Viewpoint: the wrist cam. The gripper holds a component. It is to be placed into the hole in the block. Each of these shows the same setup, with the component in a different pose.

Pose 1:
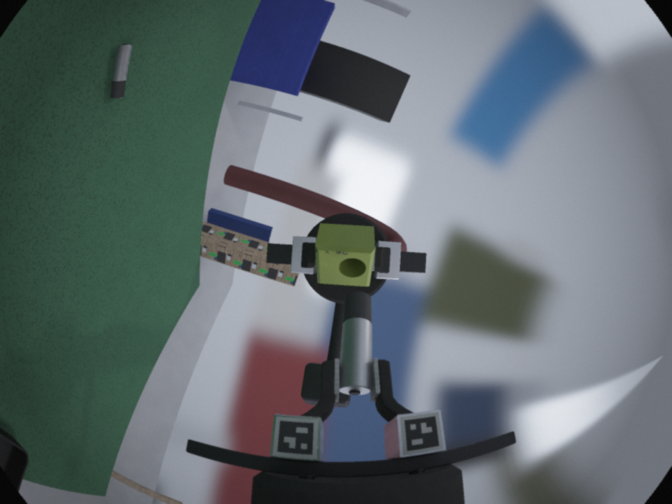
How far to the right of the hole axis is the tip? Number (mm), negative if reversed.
3.8
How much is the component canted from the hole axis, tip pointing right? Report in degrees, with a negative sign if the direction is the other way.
0
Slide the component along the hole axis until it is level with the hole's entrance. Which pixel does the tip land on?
(358, 270)

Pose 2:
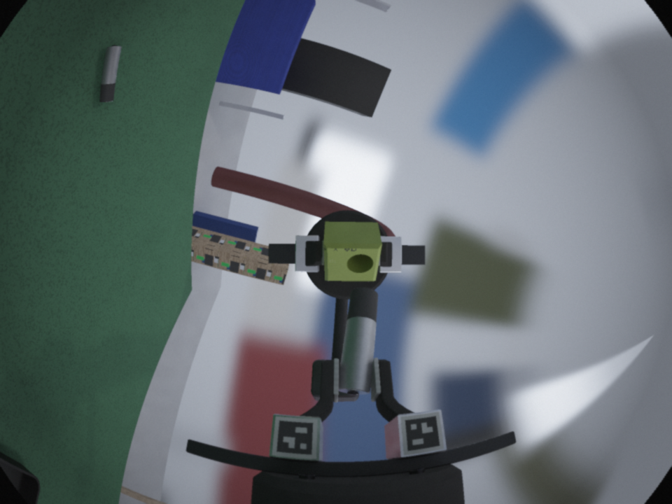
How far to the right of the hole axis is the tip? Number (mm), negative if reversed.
0.9
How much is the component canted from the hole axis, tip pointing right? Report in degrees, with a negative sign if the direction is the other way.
9
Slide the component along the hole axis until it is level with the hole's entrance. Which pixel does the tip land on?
(361, 257)

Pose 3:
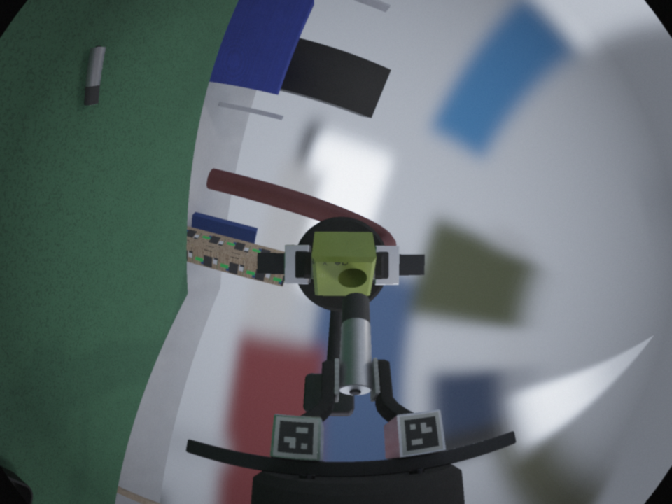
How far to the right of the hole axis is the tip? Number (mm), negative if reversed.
1.2
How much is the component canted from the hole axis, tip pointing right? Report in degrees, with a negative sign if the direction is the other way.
2
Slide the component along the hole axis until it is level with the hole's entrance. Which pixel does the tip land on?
(355, 284)

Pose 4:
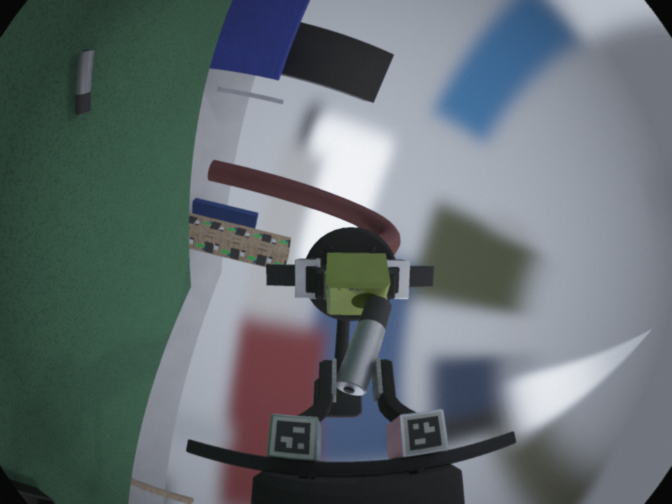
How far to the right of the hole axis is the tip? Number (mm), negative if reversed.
7.1
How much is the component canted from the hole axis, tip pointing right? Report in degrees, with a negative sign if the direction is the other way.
18
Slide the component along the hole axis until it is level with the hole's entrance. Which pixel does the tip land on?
(378, 297)

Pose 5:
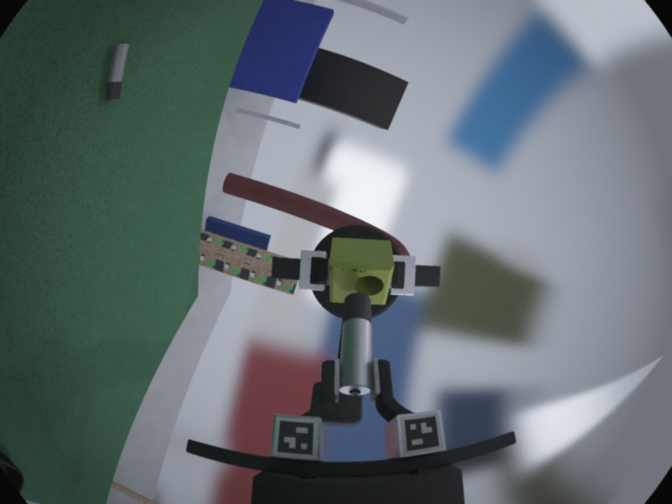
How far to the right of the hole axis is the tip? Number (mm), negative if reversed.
-6.2
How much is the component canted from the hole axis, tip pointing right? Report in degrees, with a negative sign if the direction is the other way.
0
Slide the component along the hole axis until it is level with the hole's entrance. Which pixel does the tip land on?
(357, 290)

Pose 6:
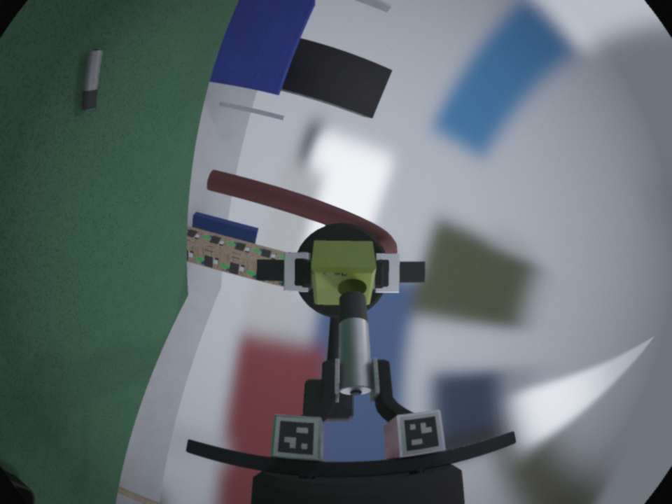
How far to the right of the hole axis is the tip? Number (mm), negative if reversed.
0.0
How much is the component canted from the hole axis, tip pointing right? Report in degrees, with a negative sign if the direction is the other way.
0
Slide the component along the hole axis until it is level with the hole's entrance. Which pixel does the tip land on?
(352, 289)

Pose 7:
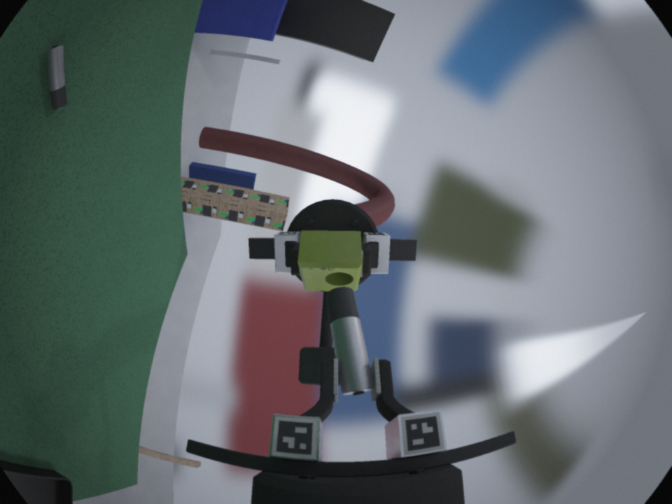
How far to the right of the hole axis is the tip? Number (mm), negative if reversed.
0.2
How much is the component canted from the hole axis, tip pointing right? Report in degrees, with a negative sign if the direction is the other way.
-9
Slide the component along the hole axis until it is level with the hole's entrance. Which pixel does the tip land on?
(339, 272)

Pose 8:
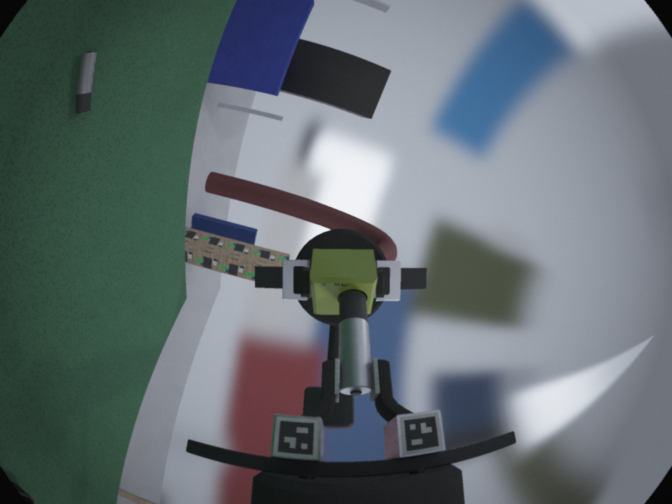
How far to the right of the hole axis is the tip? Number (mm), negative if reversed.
0.0
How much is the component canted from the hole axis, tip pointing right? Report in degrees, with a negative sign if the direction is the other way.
0
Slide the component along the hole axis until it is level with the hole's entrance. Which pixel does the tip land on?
(352, 298)
